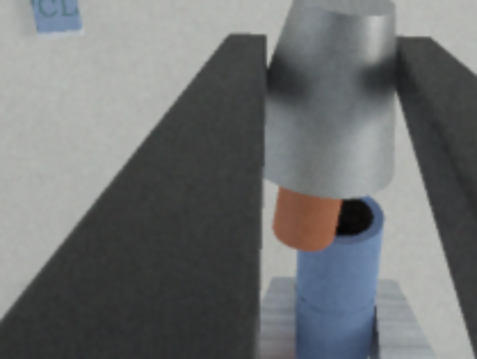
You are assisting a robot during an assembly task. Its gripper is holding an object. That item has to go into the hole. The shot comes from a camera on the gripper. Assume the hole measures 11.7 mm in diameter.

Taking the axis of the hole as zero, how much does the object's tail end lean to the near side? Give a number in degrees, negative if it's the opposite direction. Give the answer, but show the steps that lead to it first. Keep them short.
Tip at (302, 233)
30 mm back along its center line: (331, 76)
If it were straight, that would be at (309, 87)
The difference has a component of 15.4 px to the far side
At about 3.33 px/mm, that's 15.4 / 3.33 = 4.6 mm
Its tail end leans asin(4.6 / 30) = 9° that way, so its tip points to the near side
Answer: -9
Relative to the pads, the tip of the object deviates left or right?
left
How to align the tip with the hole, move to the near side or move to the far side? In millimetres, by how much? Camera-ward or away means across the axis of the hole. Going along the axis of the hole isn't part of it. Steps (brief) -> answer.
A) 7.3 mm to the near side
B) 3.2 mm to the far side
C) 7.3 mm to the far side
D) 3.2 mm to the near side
Tip at (302, 233), hole at (341, 214)
Gap along the axis ≈ 1.3 mm
Pushed straight in, it lands at (302, 239)
Its miss has a component of 27.9 px to the near side
Scale that way ≈ 3.81 px/mm
Offset = 27.9 / 3.81 = 7.3 mm
Answer: C
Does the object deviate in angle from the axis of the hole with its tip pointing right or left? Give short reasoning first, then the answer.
Tip at (302, 233)
30 mm back along its center line: (331, 76)
If it were straight, that would be at (309, 87)
The difference has a component of 20.8 px right
At about 6.31 px/mm, that's 20.8 / 6.31 = 3.3 mm
Its tail end leans asin(3.3 / 30) = 6° that way, so its tip points left
Answer: left
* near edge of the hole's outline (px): (340, 236)
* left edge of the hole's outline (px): (309, 211)
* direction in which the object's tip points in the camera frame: [-0.14, 0.93, 0.35]
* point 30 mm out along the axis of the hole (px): (352, 73)
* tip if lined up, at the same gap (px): (341, 208)
